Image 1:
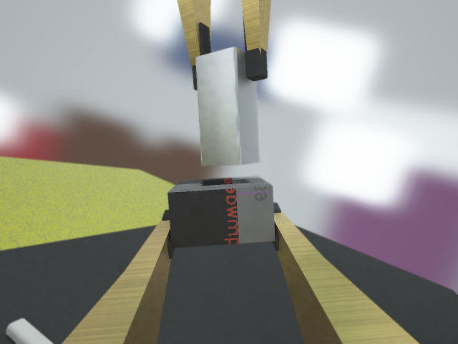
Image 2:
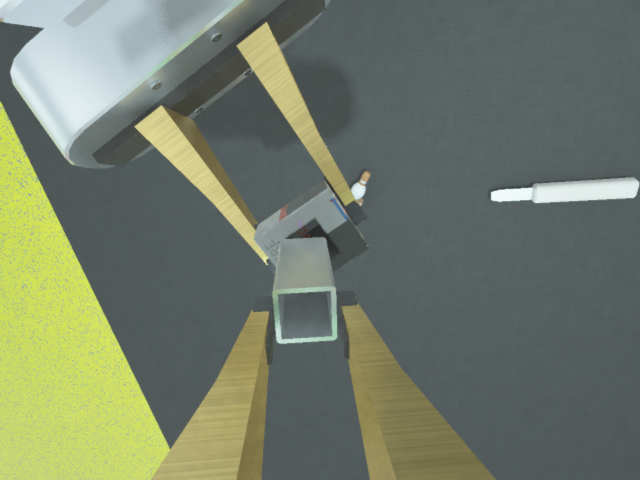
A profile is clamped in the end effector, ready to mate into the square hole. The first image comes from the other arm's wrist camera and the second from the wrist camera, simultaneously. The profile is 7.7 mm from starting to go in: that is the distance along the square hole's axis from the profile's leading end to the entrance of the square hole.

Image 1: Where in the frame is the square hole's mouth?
(224, 181)
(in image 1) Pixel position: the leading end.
(231, 163)
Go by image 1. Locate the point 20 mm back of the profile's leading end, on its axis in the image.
(229, 119)
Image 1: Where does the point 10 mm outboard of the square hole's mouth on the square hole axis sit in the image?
(223, 159)
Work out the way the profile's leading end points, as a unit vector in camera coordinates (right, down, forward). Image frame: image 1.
[0.05, 1.00, 0.08]
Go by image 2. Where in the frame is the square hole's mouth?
(309, 248)
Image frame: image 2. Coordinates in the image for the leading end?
(304, 259)
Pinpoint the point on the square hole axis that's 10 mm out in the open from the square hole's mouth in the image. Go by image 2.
(310, 257)
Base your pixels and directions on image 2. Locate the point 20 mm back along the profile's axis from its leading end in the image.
(304, 279)
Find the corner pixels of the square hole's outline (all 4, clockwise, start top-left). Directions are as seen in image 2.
(278, 244), (315, 218), (340, 253), (304, 277)
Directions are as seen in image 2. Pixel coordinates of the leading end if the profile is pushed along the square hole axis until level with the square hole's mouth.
(303, 253)
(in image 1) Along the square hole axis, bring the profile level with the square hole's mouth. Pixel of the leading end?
(232, 180)
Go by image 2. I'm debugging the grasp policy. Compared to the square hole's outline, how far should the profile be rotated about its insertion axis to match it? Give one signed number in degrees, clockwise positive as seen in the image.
-32°
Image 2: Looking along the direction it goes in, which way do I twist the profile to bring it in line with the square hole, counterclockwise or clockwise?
Twist it 32° counterclockwise.
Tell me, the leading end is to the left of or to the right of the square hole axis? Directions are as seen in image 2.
Left
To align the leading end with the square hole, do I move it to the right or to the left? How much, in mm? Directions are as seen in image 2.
Right, 2.8 mm
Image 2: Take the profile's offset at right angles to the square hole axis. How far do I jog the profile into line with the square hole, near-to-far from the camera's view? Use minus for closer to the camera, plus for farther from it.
-2.0 mm
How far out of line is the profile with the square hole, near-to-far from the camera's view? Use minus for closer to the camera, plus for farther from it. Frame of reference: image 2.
+2.0 mm
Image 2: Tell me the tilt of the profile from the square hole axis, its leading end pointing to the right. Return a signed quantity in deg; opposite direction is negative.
1
